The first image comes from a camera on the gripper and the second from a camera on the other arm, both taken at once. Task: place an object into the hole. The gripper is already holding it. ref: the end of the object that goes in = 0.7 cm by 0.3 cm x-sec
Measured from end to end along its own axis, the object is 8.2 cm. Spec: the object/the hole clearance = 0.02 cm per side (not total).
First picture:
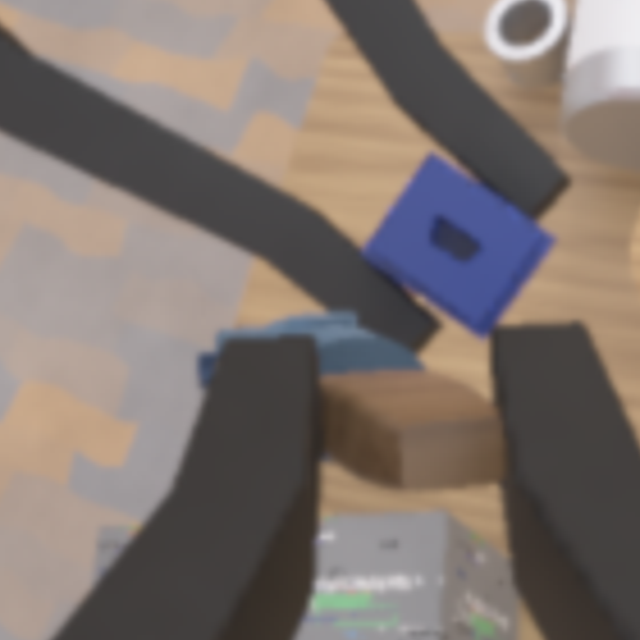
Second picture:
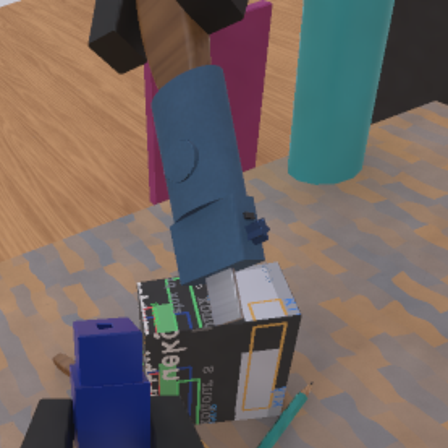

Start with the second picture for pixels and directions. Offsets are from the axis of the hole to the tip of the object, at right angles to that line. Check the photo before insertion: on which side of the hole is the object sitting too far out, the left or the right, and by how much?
The right, 28.4 mm
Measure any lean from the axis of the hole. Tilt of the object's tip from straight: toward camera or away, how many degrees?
Toward, 18°
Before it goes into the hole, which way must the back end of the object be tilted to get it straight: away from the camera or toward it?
The back end must be tilted 18° toward the camera.
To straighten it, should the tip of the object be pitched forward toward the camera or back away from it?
The tip should be pitched back away from the camera.
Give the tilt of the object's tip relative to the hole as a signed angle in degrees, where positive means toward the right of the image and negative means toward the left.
+12°
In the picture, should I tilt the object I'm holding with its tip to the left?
Yes
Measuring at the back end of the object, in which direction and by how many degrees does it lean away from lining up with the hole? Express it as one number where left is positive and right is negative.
+12°
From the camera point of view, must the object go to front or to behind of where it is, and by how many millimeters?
To behind, 6.3 mm
